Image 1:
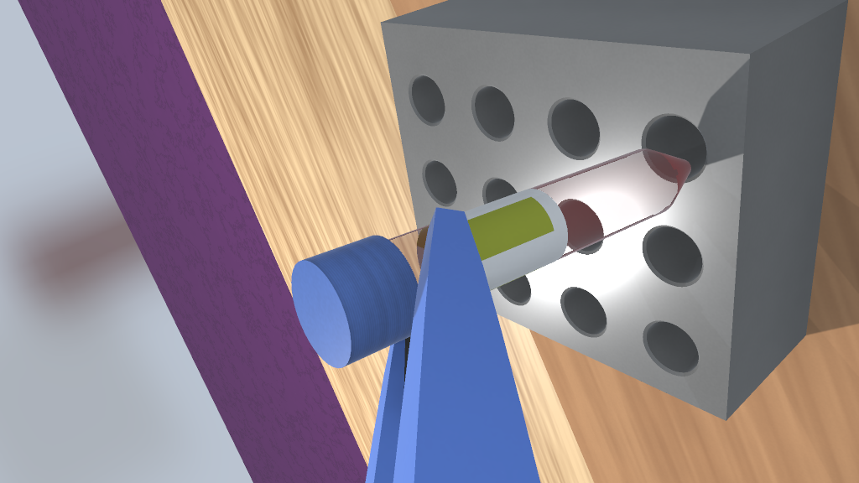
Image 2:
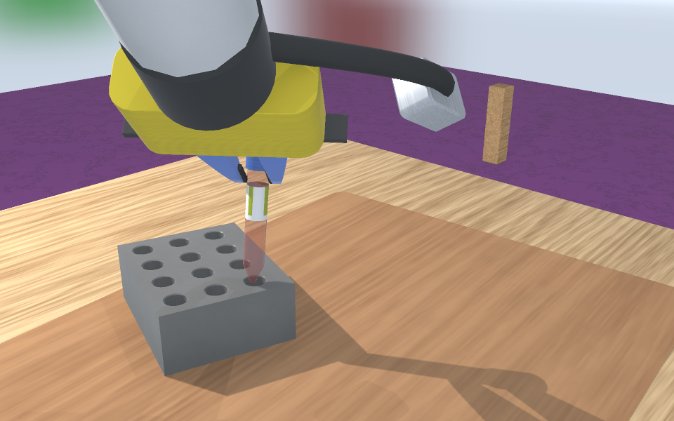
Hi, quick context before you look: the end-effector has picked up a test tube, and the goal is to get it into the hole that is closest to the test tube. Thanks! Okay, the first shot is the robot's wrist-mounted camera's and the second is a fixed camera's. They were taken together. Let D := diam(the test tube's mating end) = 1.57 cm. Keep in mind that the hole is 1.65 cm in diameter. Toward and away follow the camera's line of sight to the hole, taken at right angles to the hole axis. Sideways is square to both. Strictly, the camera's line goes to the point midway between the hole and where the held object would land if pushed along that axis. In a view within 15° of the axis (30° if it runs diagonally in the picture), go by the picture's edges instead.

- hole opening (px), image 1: (673, 149)
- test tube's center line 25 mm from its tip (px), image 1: (617, 194)
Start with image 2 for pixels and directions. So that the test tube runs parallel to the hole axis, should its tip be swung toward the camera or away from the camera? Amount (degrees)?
away, 5 degrees
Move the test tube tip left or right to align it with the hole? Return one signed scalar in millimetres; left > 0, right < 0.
-1.8
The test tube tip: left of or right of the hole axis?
left
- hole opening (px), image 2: (255, 280)
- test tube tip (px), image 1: (683, 167)
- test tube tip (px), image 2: (252, 281)
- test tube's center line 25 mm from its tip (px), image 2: (254, 250)
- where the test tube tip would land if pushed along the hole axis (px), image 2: (252, 283)
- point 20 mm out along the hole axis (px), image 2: (254, 256)
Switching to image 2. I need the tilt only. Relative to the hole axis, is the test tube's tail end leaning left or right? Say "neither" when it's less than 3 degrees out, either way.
right
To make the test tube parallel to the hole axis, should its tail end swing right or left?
left
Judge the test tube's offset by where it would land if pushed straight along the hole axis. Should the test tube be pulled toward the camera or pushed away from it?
pushed
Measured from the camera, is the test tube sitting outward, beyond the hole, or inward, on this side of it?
Inward
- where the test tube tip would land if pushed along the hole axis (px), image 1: (687, 165)
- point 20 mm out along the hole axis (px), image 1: (625, 179)
